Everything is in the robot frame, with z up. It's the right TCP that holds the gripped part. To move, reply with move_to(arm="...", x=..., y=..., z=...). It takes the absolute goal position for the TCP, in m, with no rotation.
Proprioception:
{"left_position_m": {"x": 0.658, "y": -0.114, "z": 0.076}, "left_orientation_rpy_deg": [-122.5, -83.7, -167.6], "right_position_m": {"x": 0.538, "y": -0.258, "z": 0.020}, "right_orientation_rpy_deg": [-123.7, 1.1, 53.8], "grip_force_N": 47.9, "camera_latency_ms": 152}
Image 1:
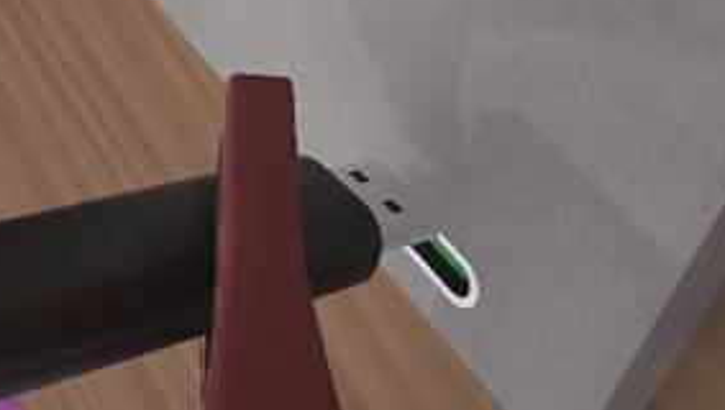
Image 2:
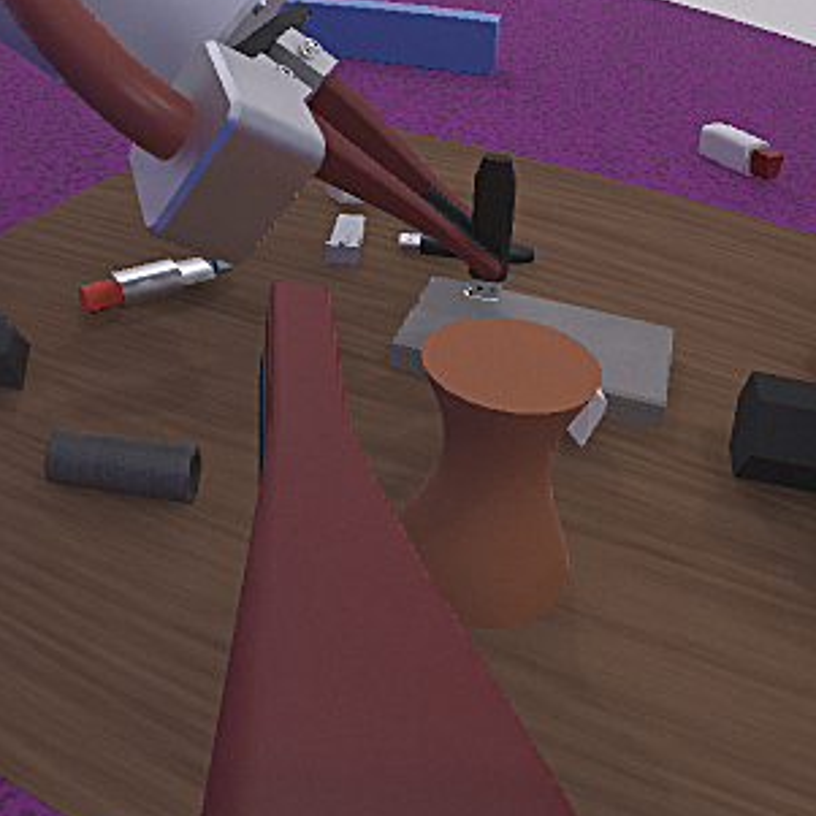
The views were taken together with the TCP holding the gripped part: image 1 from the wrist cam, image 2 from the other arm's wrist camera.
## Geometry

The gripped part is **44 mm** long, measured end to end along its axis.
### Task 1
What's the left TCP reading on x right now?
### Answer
0.658 m
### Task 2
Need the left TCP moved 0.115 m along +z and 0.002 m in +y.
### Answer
move_to(arm="left", x=0.658, y=-0.112, z=0.191)
